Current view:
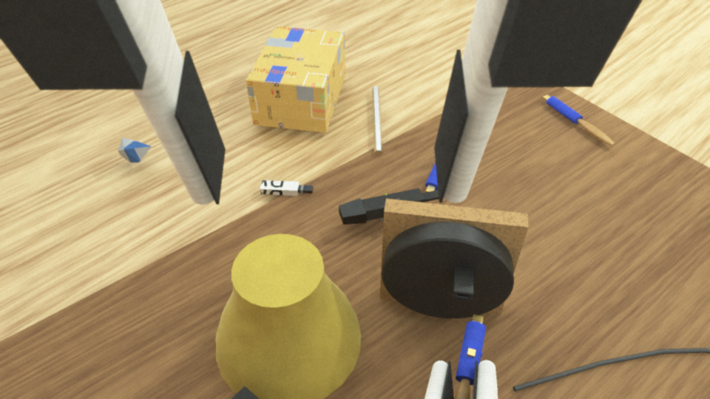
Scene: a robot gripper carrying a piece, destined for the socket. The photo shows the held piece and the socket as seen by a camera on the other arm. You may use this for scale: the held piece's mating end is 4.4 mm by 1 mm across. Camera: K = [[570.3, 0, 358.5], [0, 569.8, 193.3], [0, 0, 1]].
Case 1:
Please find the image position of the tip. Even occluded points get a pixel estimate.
(478, 316)
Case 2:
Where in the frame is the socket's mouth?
(462, 295)
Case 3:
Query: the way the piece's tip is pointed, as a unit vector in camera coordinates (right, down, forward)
[0.30, -0.63, 0.71]
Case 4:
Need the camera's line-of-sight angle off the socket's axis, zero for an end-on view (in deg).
54
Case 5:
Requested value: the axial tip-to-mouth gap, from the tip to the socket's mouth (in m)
0.000
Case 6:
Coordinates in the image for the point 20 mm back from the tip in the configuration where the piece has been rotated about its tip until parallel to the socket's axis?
(478, 357)
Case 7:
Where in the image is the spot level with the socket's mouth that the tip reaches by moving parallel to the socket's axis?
(478, 315)
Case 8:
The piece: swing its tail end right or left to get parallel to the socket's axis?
right
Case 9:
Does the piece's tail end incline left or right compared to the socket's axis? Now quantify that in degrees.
9° left
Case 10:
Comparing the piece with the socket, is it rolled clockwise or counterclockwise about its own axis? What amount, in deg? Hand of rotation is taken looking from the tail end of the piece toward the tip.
Unclear from this view: probably between 28° clockwise and 10° counterclockwise. A closer look or another angle would help.
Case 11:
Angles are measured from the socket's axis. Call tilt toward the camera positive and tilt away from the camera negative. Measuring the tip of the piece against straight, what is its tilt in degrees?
-4°
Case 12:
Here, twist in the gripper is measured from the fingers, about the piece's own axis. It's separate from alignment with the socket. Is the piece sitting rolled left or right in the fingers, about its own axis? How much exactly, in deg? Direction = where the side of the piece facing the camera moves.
Hard to tell from this view: somewhere between 4° right and 42° right. A closer look or another angle would help.
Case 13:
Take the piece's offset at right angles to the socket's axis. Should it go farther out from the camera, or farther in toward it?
Farther in toward the camera, 14 mm.
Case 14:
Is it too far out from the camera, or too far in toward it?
Too far out from the camera, 14 mm.
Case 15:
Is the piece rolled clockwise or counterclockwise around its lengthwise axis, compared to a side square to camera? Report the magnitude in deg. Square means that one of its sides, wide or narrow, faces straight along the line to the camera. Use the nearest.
Unclear from this view: somewhere between 34° clockwise and 4° counterclockwise. A closer look or another angle would help.
